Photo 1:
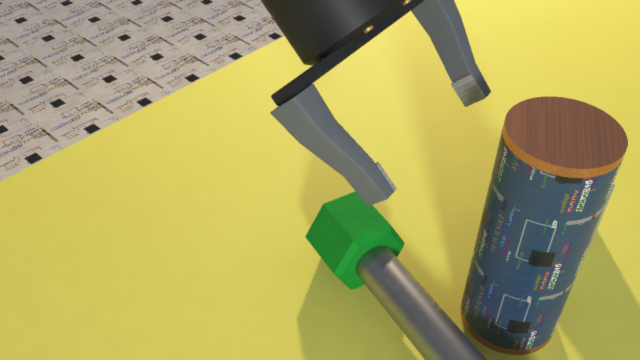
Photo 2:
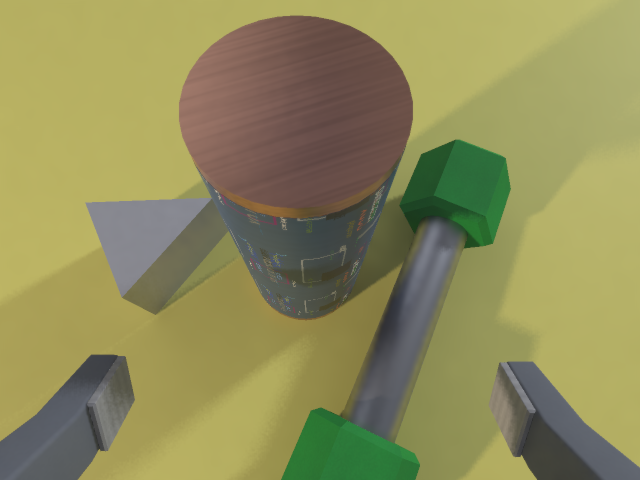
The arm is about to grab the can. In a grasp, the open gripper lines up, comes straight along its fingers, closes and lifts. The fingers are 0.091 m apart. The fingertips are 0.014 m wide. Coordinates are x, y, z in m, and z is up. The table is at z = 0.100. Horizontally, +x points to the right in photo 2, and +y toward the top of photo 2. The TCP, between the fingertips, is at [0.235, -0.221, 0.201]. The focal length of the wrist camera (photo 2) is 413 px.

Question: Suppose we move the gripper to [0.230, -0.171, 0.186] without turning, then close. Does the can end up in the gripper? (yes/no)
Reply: yes
